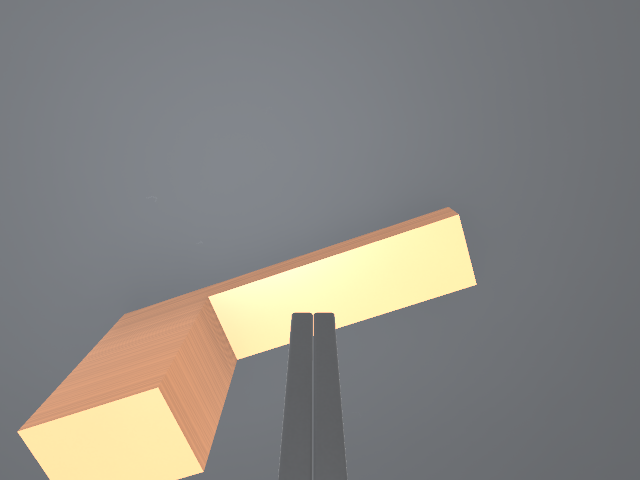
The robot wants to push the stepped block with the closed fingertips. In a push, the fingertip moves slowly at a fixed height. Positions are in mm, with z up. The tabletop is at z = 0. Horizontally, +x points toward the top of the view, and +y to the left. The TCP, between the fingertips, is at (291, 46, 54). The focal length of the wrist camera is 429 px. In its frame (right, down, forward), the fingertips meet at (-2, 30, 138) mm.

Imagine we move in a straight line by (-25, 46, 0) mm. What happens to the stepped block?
It slides along with almost no turn.

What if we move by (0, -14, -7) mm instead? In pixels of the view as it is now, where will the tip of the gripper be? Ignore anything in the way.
(354, 320)

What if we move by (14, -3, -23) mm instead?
(320, 264)

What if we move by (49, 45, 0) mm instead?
(154, 180)

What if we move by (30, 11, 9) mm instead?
(274, 252)

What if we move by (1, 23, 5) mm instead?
(239, 336)

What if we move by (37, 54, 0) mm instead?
(130, 222)

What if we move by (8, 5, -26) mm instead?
(300, 278)
